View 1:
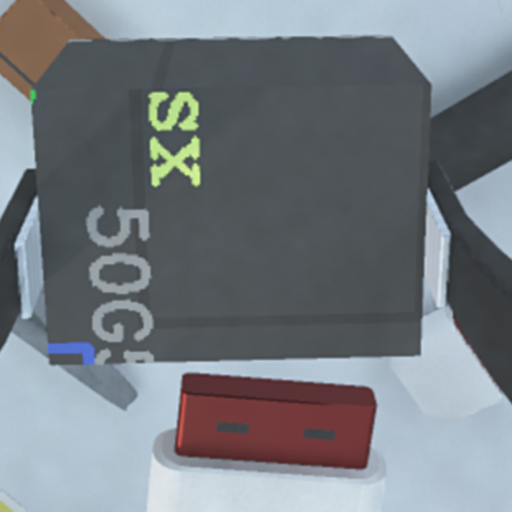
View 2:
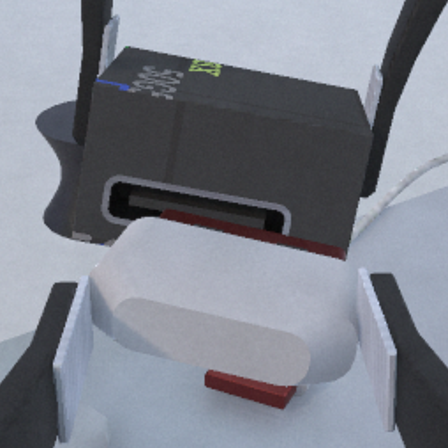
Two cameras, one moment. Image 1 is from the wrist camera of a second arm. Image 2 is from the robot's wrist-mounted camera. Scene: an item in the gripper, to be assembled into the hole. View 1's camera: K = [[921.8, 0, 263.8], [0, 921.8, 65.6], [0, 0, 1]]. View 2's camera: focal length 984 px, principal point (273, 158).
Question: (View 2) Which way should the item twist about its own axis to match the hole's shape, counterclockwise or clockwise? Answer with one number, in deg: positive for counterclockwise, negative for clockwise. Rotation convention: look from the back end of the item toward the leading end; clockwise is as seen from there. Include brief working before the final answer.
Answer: Across its leading end, its midline runs from (160, 223) to (343, 265)
Matched to the hole, that would run from (160, 223) to (343, 265)
So it's rolled about 0°
Final answer: 0
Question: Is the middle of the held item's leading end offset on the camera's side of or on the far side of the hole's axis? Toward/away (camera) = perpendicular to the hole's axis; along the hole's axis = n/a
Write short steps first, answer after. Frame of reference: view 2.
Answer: View 2: leading end at (251, 244), hole at (196, 213)
View 1: leading end at (279, 389), hole at (213, 290)
Let g be the gap along the axis, d the offset away from view 2's camera, and s the offset to the right in view 2
s ≈ 9.7 mm
In view 2 it looks 2.7 mm out along the axis: 0.34 g + 0.94 d - 0.08 s = 2.7
In view 1 it looks 14.8 mm out along the axis: 0.89 g - 0.46 d + 0.02 s = 14.8
Solving: g = 15.4 mm, d = -1.9 mm
Final answer: camera's side
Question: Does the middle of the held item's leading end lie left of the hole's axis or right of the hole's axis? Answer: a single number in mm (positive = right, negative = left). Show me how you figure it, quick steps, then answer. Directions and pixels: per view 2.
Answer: Leading end at (251, 244), hole at (196, 213)
Gap along the axis ≈ 15.4 mm
Pushed straight in, it lands at (253, 212)
Its miss has a component of 56.2 px right
Scale that way ≈ 5.78 px/mm
Offset = 56.2 / 5.78 = 9.7 mm
Final answer: 9.7
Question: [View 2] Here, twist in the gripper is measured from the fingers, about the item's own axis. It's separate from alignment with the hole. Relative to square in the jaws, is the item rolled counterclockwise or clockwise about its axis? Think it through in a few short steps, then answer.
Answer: Across its leading end, its midline runs from (160, 223) to (343, 265)
Square in the fingers, that would run from (159, 241) to (345, 247)
So it's rolled about 11° clockwise
Final answer: clockwise
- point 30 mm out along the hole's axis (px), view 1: (217, 464)
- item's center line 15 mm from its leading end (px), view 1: (267, 474)
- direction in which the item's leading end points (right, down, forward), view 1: [0.11, -0.97, -0.23]
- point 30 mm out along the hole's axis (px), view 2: (179, 283)
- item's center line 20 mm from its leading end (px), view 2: (230, 293)
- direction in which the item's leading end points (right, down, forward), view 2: [0.12, -0.25, 0.96]
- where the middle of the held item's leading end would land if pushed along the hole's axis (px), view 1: (279, 296)
